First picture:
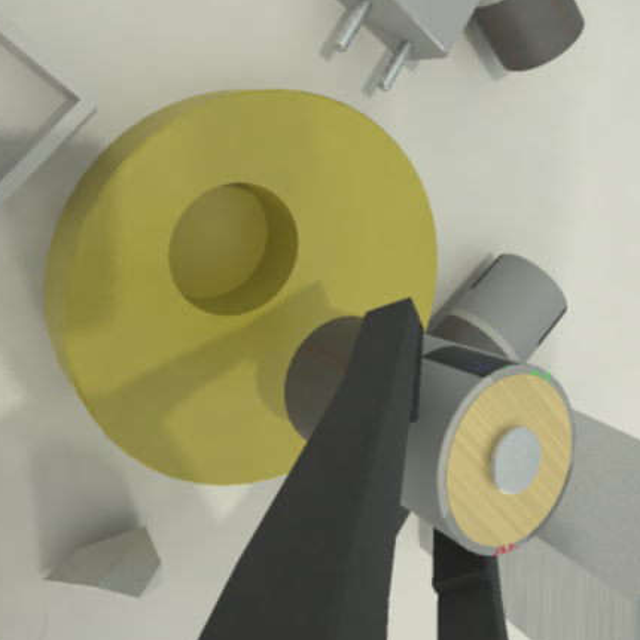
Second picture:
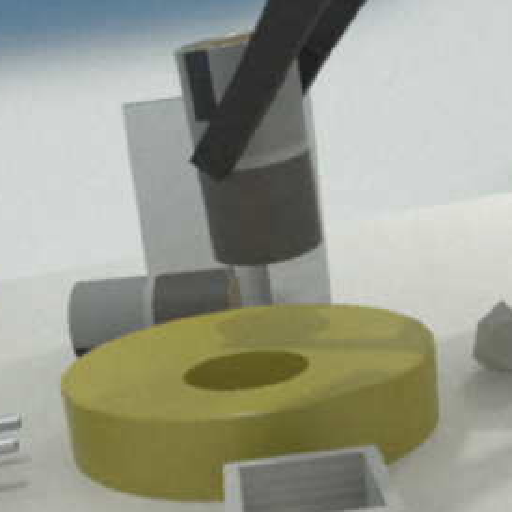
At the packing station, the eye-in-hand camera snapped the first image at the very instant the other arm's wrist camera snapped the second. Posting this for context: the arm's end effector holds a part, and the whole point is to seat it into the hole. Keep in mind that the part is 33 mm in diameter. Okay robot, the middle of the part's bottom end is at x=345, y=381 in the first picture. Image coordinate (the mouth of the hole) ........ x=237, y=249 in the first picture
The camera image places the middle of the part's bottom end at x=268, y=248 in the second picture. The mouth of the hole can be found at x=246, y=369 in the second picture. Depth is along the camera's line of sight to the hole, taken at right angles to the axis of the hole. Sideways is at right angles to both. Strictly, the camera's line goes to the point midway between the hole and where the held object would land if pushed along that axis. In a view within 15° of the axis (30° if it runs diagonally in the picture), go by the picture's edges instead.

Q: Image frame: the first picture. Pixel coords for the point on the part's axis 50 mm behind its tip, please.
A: x=473, y=440
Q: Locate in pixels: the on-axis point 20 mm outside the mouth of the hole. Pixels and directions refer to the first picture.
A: x=272, y=265
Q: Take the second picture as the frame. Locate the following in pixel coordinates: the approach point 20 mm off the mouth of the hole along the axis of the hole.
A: x=237, y=298
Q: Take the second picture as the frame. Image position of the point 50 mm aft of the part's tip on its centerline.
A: x=239, y=78
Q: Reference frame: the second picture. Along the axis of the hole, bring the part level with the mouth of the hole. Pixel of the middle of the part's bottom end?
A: x=278, y=334
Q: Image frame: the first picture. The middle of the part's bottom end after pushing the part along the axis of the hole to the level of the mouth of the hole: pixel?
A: x=294, y=349
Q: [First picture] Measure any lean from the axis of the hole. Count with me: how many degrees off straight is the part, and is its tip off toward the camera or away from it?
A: 6.6 degrees, away from the camera.
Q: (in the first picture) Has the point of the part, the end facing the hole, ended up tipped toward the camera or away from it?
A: Away from it
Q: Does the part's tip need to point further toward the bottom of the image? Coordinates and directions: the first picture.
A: No
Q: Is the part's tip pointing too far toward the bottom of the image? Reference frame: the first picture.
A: Yes
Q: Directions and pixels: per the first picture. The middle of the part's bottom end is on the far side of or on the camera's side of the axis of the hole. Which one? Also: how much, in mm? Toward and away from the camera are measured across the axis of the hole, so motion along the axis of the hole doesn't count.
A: far side, 31 mm
